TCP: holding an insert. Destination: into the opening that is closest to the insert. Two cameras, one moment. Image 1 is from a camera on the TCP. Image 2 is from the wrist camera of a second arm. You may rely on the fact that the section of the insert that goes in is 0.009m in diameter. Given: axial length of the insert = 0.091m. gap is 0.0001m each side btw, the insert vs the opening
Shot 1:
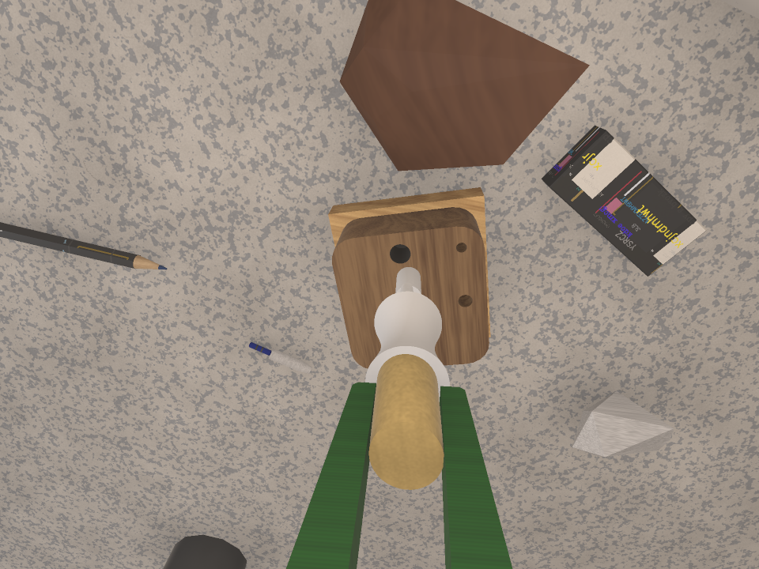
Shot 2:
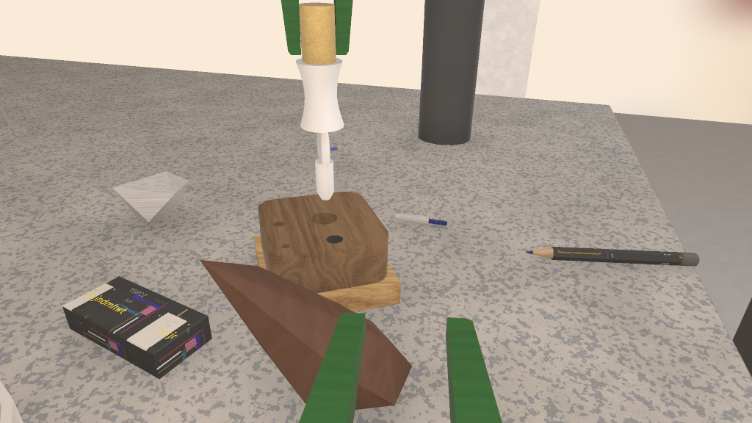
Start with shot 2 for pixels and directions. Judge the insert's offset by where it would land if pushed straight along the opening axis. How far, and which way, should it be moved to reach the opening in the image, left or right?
4.0 mm right
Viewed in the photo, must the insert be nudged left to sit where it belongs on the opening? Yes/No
No
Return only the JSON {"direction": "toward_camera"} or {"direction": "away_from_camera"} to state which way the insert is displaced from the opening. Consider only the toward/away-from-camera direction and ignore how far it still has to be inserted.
{"direction": "toward_camera"}
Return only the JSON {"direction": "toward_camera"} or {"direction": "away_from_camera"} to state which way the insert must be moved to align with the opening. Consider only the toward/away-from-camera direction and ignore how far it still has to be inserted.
{"direction": "away_from_camera"}
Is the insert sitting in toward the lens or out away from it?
in
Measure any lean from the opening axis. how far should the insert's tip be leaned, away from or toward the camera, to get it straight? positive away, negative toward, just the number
-3°
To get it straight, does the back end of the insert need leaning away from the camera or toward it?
Away from the camera
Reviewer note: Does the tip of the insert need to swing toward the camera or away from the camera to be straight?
The tip needs to swing 3° toward the camera.
